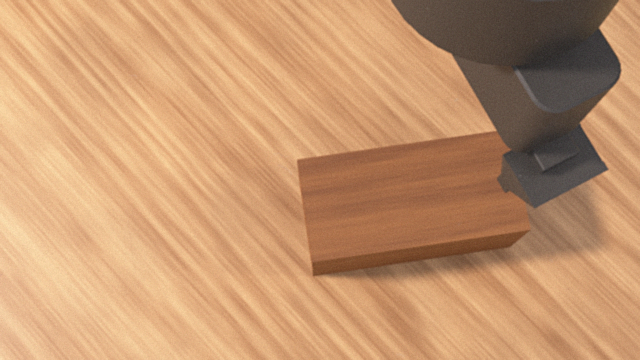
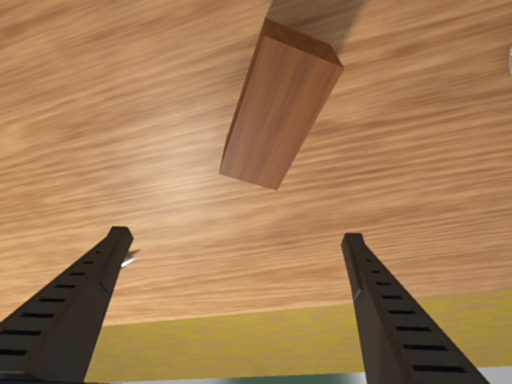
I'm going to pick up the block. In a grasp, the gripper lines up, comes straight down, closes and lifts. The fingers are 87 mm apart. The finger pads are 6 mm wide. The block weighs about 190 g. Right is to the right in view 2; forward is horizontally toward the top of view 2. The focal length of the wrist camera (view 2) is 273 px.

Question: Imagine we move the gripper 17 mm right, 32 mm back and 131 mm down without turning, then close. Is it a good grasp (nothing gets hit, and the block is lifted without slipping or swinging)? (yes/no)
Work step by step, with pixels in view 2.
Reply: Open fingertips: [219, 135] and [322, 138]
Their height above the table: 34 mm
Way in: clear.
The fingers overlap it by 19 mm from their tips.
Width at the pads: 58 mm
Once gripped, the pads press on it about 15° from head-on.
Weight: about 190 g
Center of mass: [271, 112], 19 mm horizontally from the middle of where it's gripped
The pads can hold that.
Answer: yes

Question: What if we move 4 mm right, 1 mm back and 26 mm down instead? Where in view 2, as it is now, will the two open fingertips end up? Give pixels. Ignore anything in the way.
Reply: [160, 192] and [339, 197]

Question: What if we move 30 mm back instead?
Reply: [150, 271] and [328, 277]

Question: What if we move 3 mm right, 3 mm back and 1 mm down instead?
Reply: [142, 236] and [348, 243]

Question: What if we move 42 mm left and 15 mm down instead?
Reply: [54, 204] and [243, 209]
